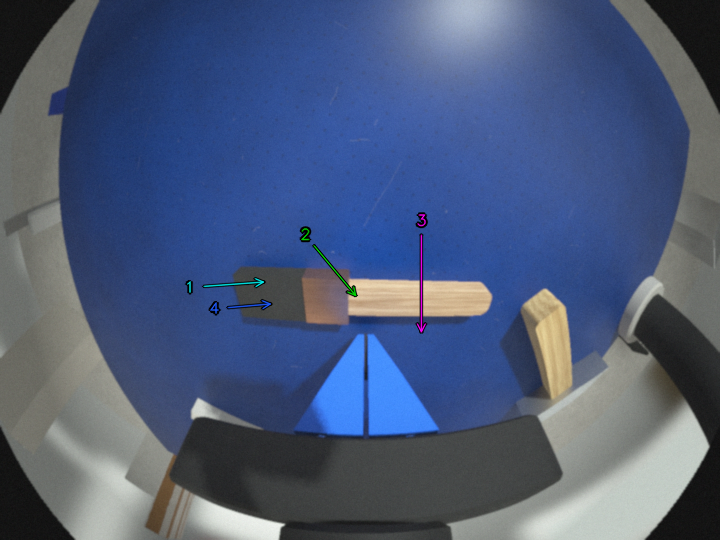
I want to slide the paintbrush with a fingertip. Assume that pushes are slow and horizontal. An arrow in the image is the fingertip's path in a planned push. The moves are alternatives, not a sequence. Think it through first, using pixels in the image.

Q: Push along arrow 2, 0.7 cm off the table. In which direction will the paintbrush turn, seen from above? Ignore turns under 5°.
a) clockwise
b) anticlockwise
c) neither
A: Center of mass: (350, 297)
Path: (314, 245) to (355, 295)
Looking along the push, its line passes 0.4 cm left of the center of mass.
That leaves almost no lever to turn it.
Answer: c

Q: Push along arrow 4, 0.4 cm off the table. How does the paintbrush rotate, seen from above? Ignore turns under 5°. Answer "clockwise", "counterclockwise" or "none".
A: Center of mass: (350, 297)
Path: (227, 307) to (270, 304)
The line of the push goes through the center of mass.
That leaves almost no lever to turn it.
Answer: none
